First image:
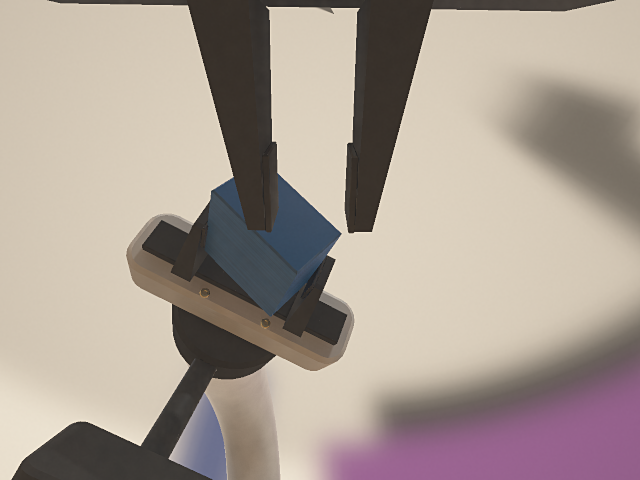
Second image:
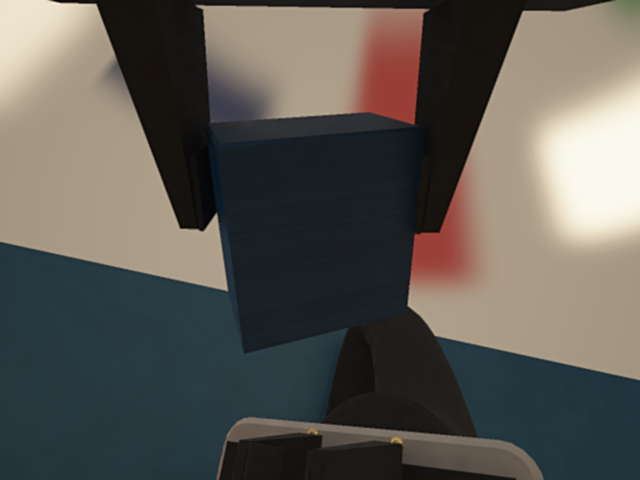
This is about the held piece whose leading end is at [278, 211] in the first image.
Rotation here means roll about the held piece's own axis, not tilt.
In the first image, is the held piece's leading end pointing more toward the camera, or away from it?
Toward
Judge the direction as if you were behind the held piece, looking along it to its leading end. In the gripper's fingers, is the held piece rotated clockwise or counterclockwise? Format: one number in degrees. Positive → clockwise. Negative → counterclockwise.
-20
